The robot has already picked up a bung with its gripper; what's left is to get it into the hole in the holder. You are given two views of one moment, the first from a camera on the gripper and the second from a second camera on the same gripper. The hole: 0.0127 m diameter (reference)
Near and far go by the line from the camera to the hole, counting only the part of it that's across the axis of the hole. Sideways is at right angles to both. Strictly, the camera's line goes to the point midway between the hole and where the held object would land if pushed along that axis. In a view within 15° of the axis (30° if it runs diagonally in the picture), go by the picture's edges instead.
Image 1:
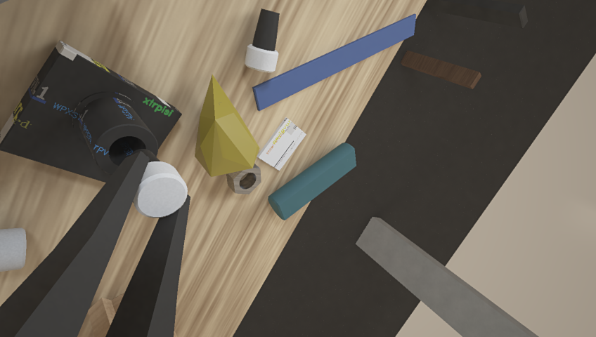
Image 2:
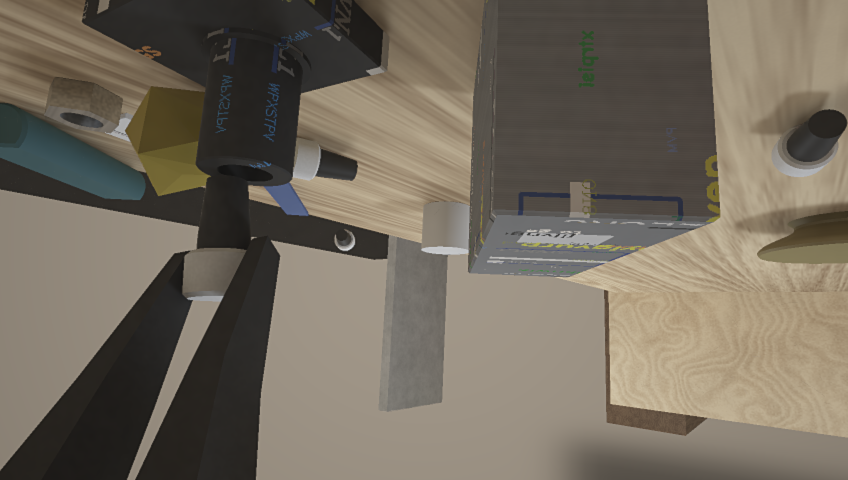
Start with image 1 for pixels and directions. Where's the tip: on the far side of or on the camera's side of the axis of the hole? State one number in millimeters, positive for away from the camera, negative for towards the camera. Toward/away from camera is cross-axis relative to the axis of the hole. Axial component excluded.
4.8
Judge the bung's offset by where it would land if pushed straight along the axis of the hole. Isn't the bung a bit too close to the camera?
No
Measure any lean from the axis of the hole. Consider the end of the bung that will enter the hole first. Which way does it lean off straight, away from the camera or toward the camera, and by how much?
Away from the camera, 5°
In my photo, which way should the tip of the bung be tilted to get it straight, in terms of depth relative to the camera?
Toward the camera
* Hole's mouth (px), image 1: (128, 151)
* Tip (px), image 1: (141, 160)
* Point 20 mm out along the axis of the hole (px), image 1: (144, 179)
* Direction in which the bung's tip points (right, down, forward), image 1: [-0.56, -0.44, 0.70]
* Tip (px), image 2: (227, 181)
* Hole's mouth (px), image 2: (245, 173)
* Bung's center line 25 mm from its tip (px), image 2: (222, 284)
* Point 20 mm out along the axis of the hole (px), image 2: (235, 256)
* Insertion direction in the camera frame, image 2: [0.05, -0.99, 0.17]
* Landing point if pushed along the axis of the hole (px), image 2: (228, 175)
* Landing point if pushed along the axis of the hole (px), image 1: (140, 158)
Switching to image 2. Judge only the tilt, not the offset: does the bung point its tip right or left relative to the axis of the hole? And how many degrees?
Left, 4 degrees
